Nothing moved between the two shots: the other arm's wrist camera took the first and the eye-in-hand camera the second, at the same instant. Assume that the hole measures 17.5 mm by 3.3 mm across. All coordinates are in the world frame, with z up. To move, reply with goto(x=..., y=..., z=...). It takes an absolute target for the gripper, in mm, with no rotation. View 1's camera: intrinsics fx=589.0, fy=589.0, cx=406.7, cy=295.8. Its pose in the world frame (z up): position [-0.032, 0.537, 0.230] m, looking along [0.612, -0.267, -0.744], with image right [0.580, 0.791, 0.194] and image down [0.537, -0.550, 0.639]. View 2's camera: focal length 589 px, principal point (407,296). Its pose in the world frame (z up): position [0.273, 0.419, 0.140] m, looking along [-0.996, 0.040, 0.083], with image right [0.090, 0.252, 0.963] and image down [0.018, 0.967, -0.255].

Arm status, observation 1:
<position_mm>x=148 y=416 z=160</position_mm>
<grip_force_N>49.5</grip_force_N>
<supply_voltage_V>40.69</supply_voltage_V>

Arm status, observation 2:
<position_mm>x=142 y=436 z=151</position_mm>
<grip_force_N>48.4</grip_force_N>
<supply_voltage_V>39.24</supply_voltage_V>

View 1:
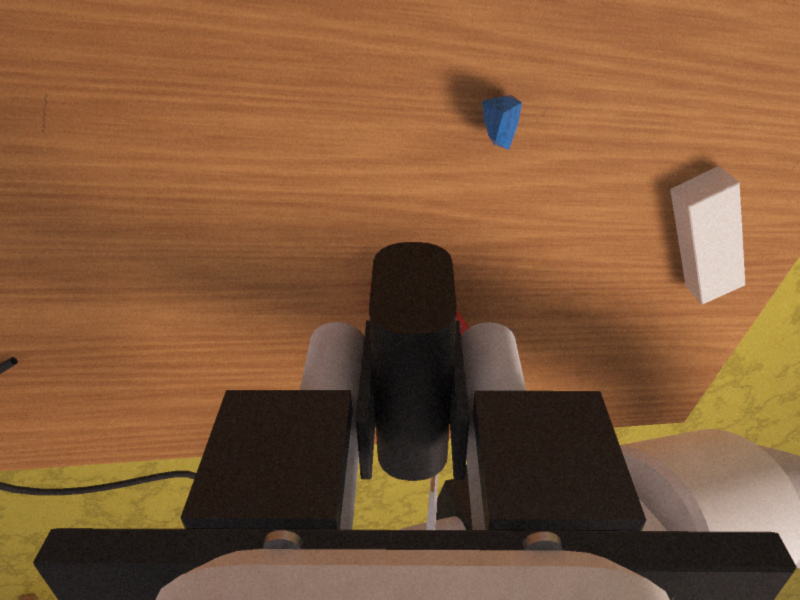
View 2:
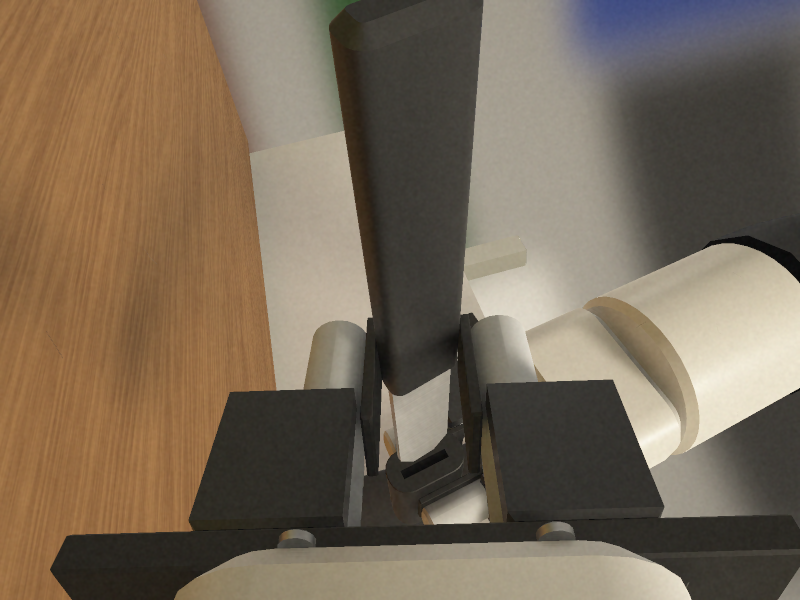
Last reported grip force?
48.4 N

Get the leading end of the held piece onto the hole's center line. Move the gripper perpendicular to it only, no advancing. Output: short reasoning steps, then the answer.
Now at x=142 y=436 z=151
Move by x=-3 y=-4 z=2
x: 142 - 3 = 139
y: 436 - 4 = 432
z: 151 + 2 = 153
So: goto(x=139, y=432, z=153)

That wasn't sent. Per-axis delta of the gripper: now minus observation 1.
x=-6 y=20 z=-9

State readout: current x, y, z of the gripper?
x=142 y=436 z=151

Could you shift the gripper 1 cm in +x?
goto(x=152, y=436, z=151)
